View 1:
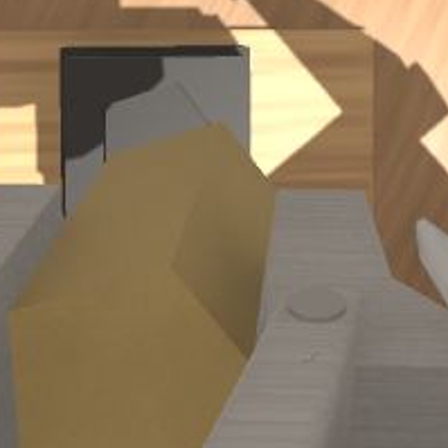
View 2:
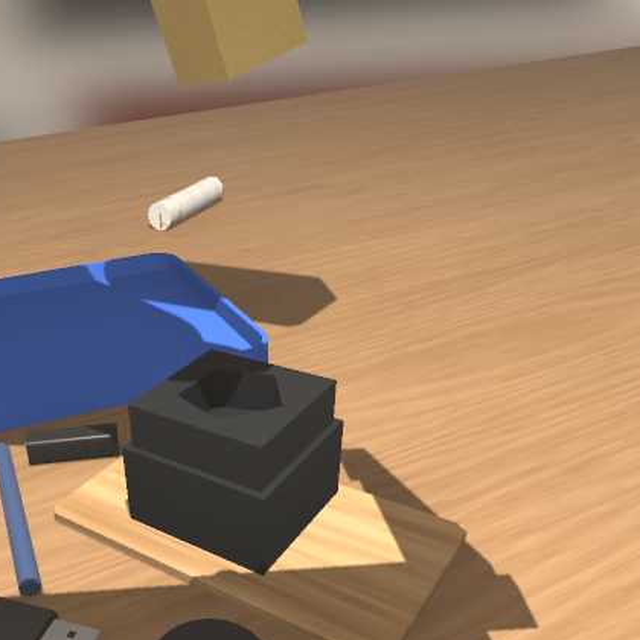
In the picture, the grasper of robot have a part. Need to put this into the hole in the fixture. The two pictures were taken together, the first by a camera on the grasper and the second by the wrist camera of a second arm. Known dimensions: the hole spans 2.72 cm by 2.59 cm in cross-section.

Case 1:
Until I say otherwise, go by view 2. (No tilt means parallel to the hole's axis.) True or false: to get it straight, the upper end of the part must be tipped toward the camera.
False
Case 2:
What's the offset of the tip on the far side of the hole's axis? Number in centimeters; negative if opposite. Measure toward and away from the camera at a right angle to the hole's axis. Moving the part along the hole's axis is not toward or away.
-0.23
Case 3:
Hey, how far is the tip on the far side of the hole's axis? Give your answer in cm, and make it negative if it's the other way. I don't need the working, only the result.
-0.23
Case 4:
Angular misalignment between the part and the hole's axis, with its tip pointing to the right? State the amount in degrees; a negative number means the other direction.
17
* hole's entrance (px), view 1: [158, 144]
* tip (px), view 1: [193, 209]
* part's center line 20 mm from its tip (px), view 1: [167, 281]
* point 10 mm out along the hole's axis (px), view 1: [158, 150]
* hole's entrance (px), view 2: [233, 392]
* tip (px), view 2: [245, 58]
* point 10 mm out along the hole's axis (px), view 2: [232, 356]
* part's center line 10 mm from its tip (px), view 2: [229, 2]
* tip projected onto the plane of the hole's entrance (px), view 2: [247, 396]
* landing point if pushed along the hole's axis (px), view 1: [177, 143]
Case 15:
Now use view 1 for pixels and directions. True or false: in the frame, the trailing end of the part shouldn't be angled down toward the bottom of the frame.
True
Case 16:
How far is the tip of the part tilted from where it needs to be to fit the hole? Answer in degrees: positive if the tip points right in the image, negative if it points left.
+11°
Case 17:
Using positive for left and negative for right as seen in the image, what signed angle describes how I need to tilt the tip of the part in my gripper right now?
11°
